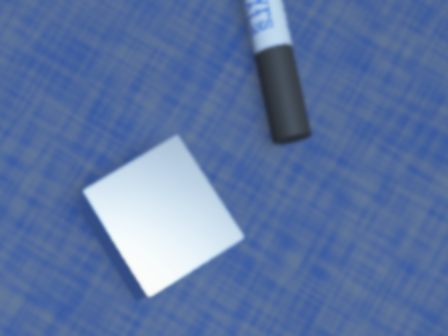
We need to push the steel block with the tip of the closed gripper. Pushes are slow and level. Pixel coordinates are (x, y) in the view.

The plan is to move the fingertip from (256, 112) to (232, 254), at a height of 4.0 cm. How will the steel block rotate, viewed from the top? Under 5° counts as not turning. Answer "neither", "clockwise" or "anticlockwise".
clockwise
